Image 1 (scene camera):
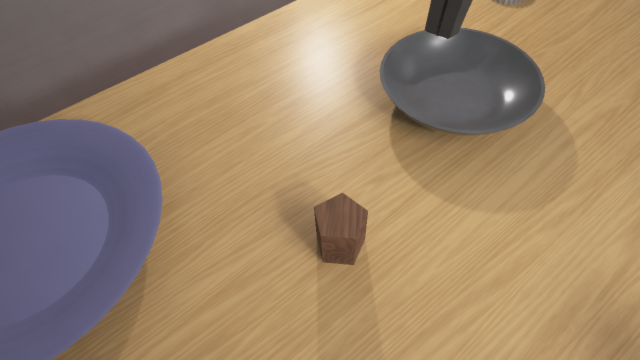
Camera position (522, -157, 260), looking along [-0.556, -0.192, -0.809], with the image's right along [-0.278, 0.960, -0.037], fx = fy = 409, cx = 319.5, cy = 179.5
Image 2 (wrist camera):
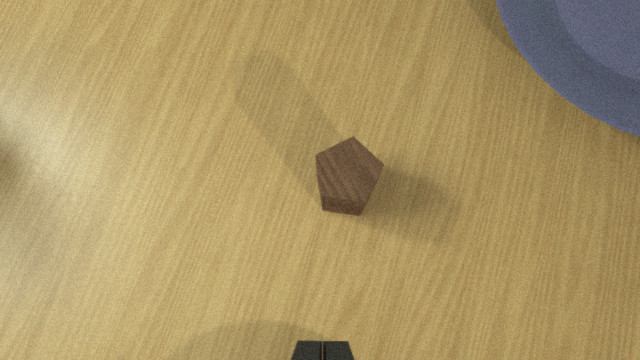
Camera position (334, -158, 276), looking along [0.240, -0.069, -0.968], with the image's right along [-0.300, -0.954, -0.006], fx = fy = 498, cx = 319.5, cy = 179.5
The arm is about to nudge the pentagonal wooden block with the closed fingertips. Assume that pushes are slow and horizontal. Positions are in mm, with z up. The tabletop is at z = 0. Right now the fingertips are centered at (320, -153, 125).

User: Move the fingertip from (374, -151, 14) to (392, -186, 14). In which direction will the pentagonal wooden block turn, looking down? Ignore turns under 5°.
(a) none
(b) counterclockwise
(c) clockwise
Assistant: a
